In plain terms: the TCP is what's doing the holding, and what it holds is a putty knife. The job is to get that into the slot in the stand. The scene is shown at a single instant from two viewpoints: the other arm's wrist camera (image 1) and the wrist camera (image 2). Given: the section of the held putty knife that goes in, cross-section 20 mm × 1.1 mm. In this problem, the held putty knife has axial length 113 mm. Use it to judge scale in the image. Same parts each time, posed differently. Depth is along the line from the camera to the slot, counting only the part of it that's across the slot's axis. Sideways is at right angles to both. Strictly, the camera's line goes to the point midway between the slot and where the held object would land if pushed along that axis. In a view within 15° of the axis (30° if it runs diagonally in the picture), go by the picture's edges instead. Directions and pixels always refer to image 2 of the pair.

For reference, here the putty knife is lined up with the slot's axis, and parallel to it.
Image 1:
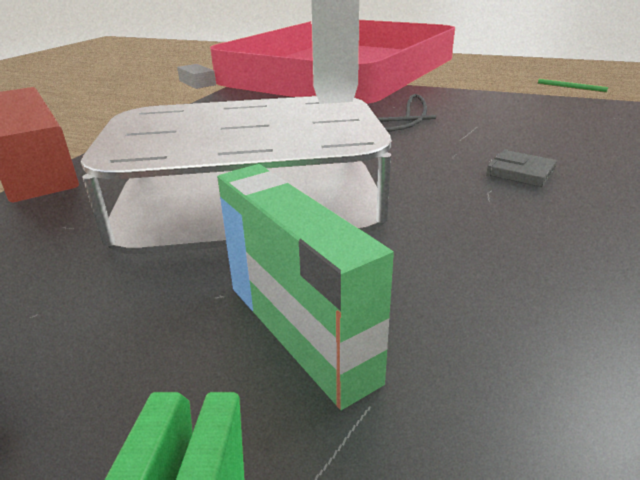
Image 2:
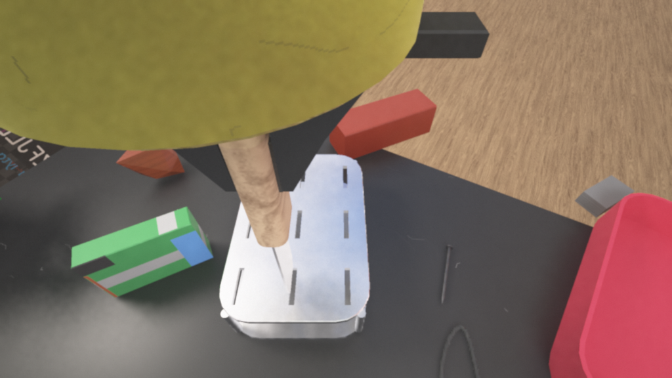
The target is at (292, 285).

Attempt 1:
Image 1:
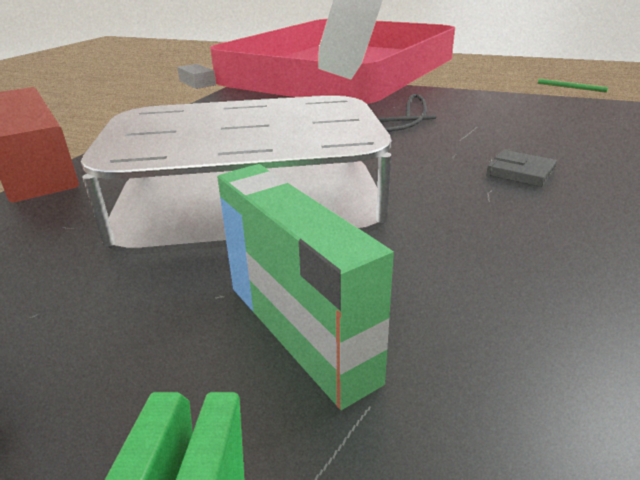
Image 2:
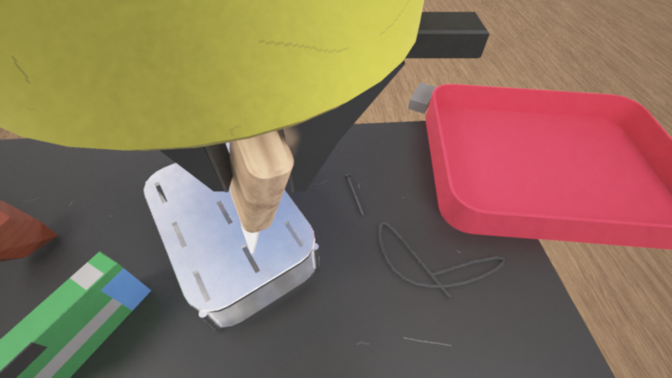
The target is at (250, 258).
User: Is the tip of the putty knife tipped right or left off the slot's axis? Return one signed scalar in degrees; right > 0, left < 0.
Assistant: -7
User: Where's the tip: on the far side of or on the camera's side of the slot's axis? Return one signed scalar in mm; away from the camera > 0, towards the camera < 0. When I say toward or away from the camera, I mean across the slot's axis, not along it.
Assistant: 0.3

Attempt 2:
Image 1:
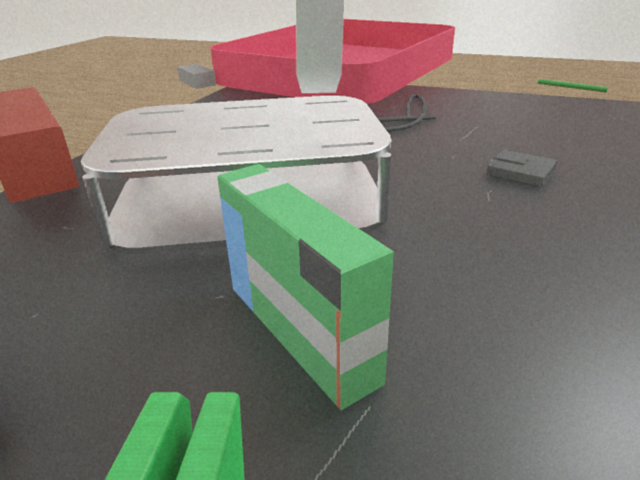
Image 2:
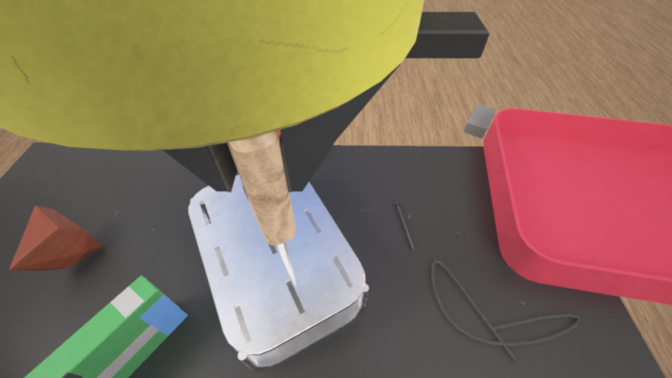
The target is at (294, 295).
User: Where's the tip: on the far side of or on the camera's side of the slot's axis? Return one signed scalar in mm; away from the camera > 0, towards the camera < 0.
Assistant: 7.7

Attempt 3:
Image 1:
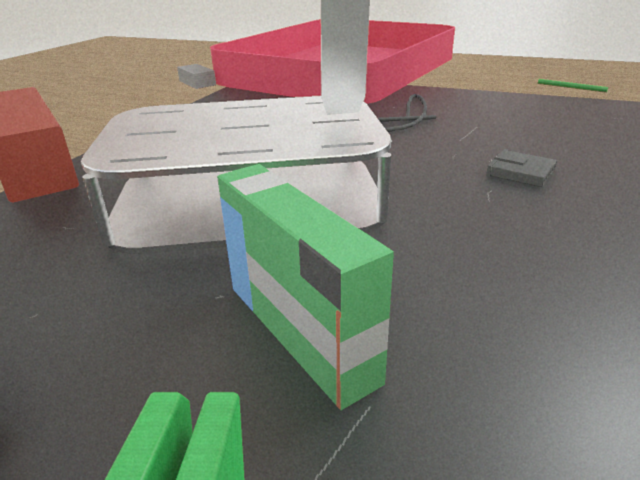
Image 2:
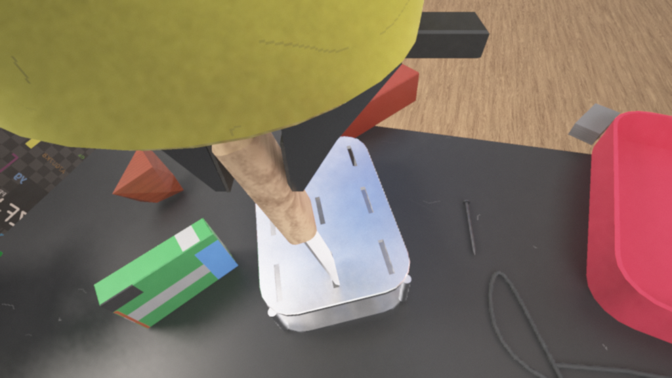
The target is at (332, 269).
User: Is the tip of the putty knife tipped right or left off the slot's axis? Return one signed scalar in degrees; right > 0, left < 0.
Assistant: 10
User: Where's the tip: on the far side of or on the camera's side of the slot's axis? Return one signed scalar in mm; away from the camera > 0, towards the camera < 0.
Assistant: -3.6

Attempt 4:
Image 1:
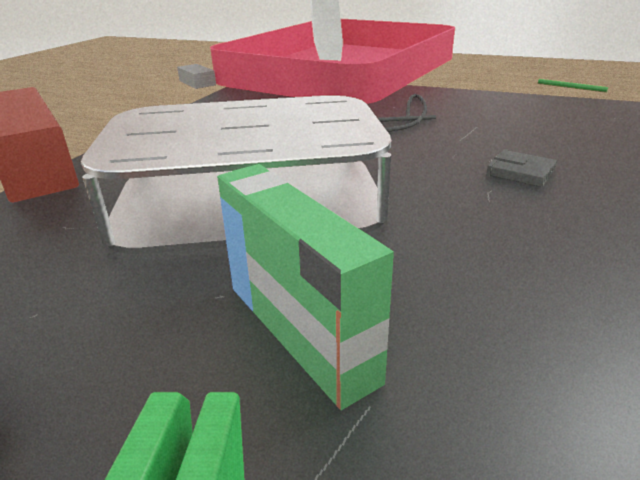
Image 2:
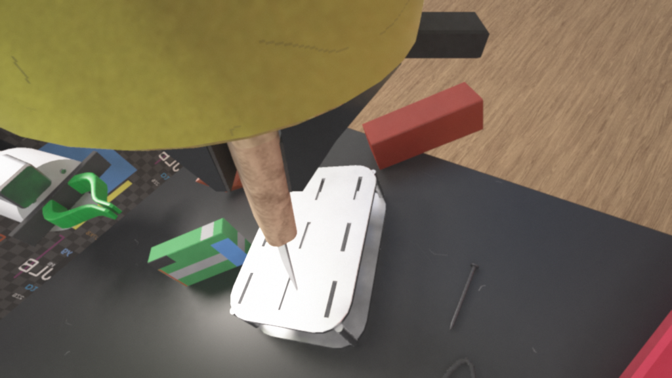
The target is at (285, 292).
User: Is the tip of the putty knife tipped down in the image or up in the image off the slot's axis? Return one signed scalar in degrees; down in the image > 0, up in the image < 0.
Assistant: 11
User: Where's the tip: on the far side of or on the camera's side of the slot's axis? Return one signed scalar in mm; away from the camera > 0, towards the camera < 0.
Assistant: -14.5

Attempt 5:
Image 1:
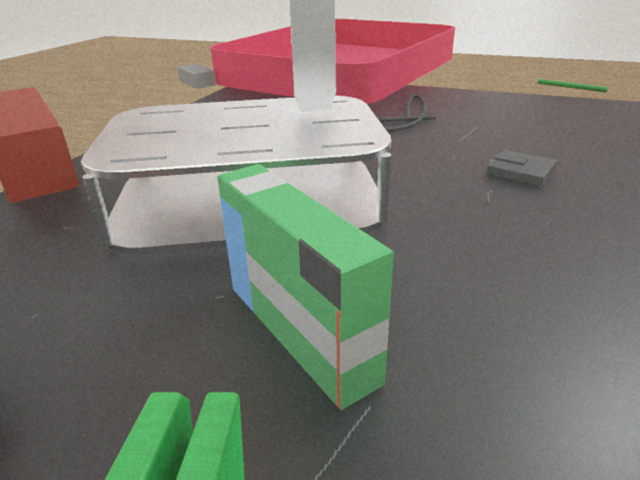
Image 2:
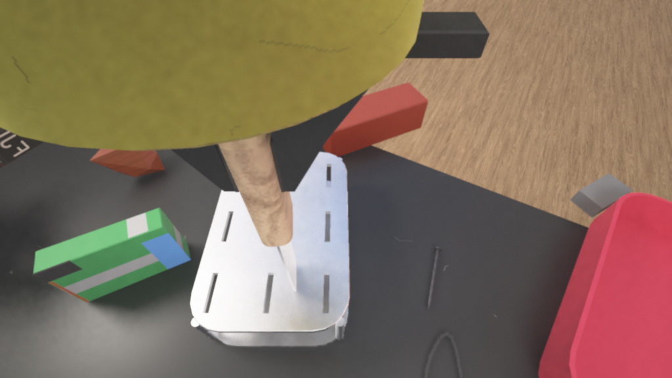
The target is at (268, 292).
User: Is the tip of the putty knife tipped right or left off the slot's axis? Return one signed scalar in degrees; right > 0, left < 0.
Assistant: 1
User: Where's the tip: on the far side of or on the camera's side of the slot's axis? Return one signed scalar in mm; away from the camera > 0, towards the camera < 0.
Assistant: 0.8
